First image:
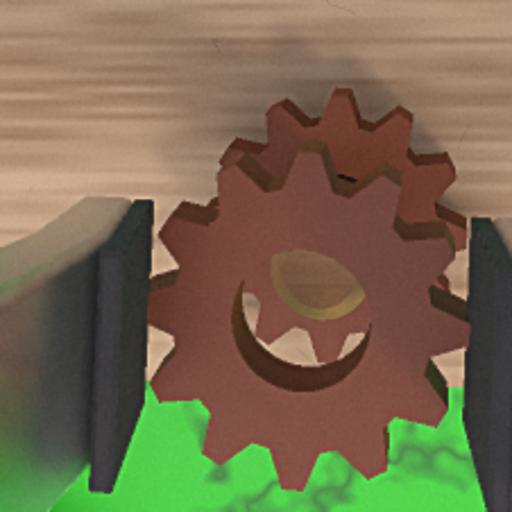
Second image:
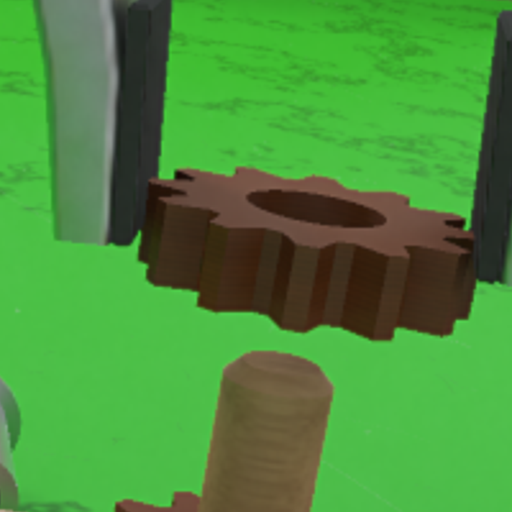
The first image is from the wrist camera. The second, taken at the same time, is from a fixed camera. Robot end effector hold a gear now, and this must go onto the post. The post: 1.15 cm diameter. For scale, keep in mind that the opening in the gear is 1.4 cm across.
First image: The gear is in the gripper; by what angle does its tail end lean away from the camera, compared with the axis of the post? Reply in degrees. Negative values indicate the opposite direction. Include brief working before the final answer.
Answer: Leading end at [308, 298]
10 mm back along its center line: [299, 326]
If it were straight, that would be at [299, 326]
The difference has a component of 0.1 px towards the camera
At about 10.16 px/mm, that's 0.1 / 10.16 = 0.0 mm
Its tail end leans asin(0.0 / 10) = 0° that way
Answer: 0
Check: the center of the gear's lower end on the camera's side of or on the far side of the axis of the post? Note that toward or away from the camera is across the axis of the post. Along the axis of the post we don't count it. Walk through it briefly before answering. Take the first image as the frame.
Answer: The first image: leading end at [308, 298], post at [319, 272]
The second image: leading end at [301, 288], post at [281, 363]
Let g be the gap along the axis, d the offset away from the first image's camera, and s the offset to the right in the first image
s ≈ -0.4 mm
In the first image it looks 2.9 mm out along the axis: 0.26 g + 0.97 d = 2.9
In the second image it looks 7.7 mm out along the axis: 0.96 g + 0.27 d + 0.07 s = 7.7
Solving: g = 7.8 mm, d = 0.9 mm
Answer: far side
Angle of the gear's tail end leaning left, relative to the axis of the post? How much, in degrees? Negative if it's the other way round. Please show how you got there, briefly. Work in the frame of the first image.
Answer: Leading end at [308, 298]
10 mm back along its center line: [299, 326]
If it were straight, that would be at [299, 326]
The difference has a component of 0.0 px right
At about 10.22 px/mm, that's 0.0 / 10.22 = 0.0 mm
Its tail end leans asin(0.0 / 10) = 0° that way
Answer: 0
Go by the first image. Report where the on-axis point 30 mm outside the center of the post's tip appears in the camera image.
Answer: [293, 357]
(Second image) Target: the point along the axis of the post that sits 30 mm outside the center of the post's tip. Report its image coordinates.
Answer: [336, 66]
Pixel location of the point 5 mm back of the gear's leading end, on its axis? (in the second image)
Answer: [310, 239]
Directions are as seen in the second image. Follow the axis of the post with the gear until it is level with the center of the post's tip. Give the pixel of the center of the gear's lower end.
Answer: [287, 361]
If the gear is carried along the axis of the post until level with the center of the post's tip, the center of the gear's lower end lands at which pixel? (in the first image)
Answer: [314, 279]
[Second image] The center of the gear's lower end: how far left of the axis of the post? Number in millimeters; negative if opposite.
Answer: -0.6
